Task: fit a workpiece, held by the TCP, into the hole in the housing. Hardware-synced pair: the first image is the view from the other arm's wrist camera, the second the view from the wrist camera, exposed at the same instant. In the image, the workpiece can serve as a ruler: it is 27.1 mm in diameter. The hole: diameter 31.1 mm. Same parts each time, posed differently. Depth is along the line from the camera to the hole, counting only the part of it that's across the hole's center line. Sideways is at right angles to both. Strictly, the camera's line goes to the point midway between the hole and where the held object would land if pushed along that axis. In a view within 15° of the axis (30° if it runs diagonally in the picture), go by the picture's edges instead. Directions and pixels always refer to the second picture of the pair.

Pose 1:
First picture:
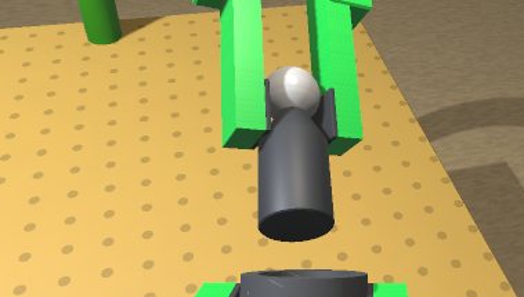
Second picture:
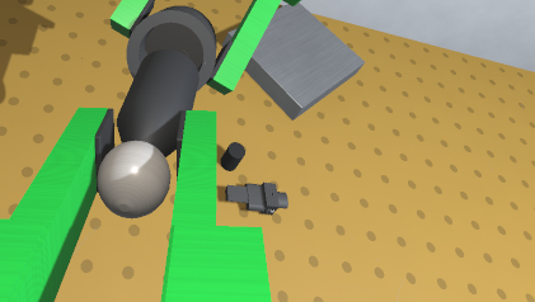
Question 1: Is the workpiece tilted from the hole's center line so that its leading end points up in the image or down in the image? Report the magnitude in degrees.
Up, 24.2°
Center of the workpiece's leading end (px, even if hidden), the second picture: (169, 74)
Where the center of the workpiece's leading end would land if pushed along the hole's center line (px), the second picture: (172, 68)

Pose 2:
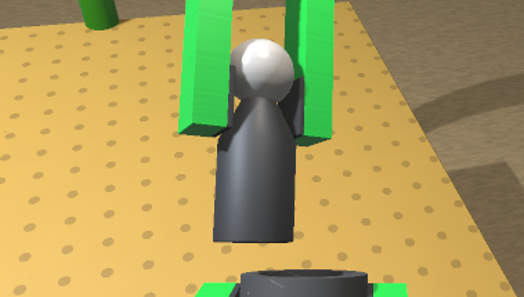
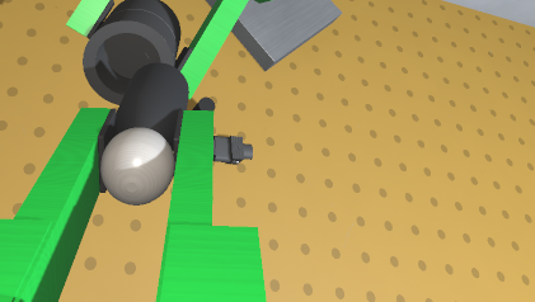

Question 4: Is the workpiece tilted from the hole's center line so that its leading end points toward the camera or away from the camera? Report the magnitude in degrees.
Toward, 0.1°
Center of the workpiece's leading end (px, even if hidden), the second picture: (159, 90)
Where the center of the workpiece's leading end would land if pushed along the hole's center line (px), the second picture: (161, 81)
